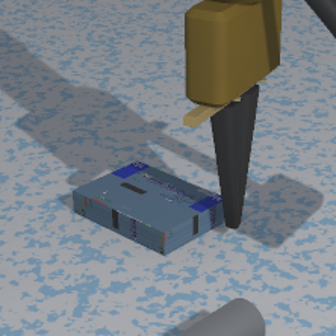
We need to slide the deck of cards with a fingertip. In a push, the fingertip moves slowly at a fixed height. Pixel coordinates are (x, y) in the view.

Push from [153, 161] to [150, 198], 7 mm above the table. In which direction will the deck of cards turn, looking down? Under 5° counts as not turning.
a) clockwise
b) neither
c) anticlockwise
c
